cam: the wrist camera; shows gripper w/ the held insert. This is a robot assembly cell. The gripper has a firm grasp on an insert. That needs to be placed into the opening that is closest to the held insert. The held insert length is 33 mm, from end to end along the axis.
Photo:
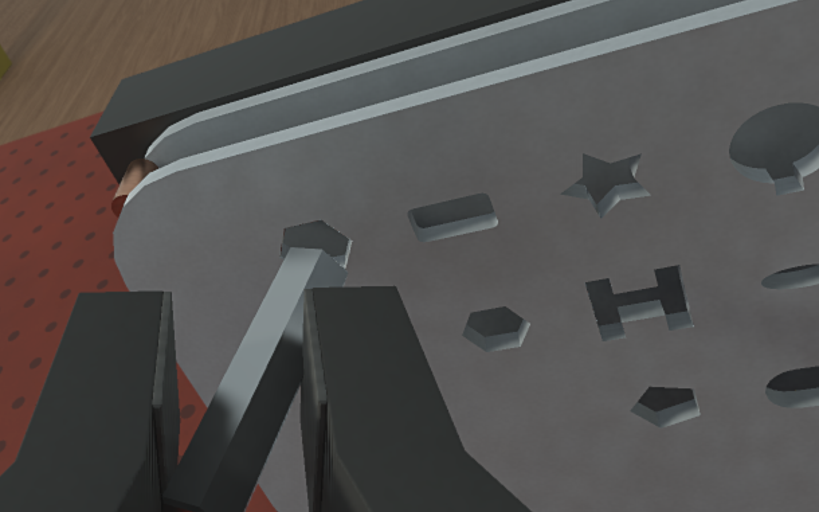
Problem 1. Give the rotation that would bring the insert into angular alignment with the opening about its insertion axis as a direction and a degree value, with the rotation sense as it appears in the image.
anticlockwise 4 deg
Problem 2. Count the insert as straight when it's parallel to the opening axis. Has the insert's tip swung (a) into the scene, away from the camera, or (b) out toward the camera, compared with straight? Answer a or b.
b
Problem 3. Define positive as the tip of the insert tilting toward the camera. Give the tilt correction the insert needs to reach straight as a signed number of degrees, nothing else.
-9
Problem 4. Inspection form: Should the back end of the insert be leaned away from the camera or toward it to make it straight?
The back end should be leaned 9° toward the camera.
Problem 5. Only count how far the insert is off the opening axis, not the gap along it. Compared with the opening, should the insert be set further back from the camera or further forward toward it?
Further back
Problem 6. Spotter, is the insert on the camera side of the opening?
Yes
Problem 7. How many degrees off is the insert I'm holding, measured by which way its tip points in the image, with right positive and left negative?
15°
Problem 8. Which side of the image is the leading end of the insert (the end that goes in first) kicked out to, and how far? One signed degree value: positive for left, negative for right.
-15°
